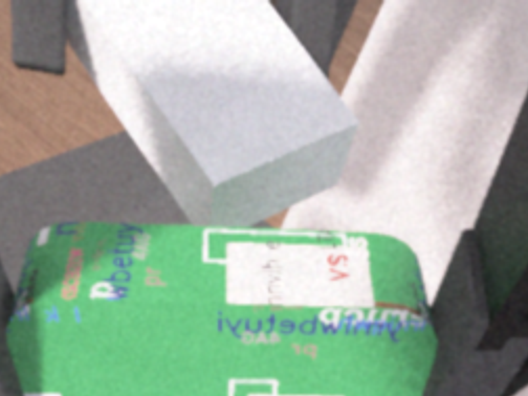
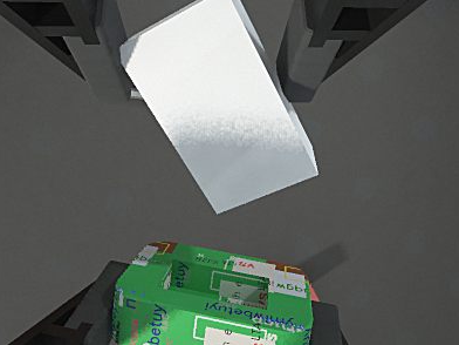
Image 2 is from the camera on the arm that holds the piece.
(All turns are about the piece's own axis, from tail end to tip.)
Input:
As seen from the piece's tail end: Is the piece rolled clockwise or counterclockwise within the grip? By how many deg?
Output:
9° clockwise
